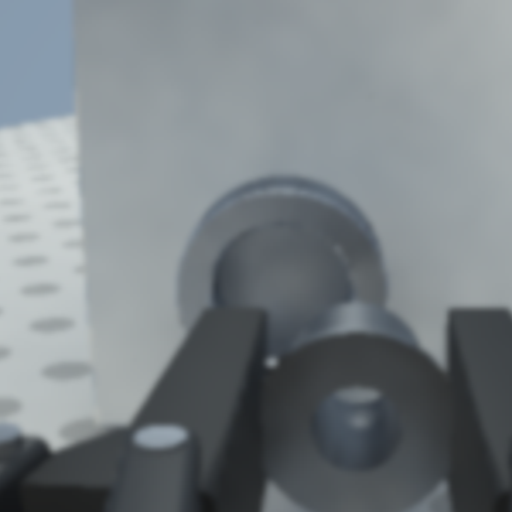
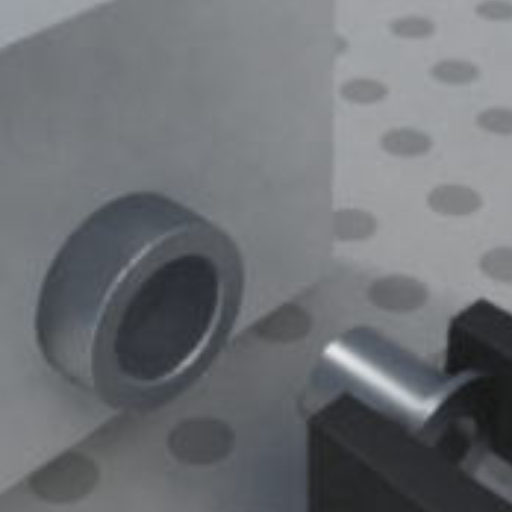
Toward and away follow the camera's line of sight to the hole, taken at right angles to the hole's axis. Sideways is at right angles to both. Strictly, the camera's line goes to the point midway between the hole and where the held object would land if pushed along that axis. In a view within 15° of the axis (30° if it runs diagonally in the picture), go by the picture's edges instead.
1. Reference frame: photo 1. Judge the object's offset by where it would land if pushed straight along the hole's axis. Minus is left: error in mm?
12 mm

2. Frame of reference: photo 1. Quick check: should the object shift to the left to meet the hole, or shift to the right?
It should shift to the left.

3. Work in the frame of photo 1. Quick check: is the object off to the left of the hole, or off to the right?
It's off to the right.

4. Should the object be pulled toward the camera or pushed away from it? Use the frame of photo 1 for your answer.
pulled

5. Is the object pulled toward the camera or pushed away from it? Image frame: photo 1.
pushed

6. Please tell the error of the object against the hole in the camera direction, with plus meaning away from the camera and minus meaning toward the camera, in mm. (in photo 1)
+2 mm
